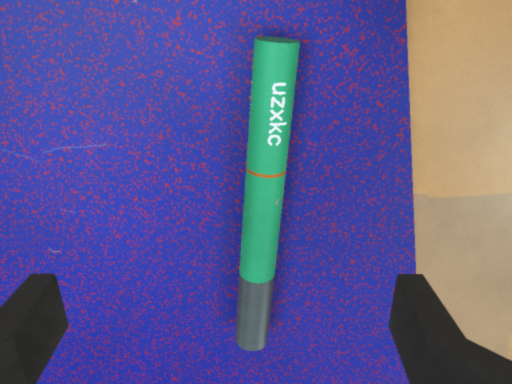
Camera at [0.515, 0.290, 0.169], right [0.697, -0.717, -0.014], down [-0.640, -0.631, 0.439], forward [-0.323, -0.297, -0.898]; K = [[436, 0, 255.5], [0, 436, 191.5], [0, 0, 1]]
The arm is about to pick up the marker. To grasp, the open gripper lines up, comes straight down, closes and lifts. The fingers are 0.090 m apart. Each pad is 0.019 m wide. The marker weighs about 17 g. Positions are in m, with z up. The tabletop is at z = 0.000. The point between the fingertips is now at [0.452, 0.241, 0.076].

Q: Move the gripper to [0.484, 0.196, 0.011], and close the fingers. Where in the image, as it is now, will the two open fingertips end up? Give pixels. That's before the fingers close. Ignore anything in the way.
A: [261, 215] and [480, 215]

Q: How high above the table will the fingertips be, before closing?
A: 0.011 m

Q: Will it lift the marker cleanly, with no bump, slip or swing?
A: No
